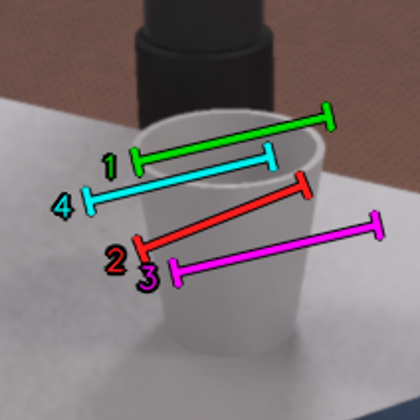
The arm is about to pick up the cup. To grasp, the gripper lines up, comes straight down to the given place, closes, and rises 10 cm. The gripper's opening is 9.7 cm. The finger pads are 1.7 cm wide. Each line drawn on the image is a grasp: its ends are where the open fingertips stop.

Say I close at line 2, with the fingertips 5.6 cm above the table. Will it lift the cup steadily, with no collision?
Yes.
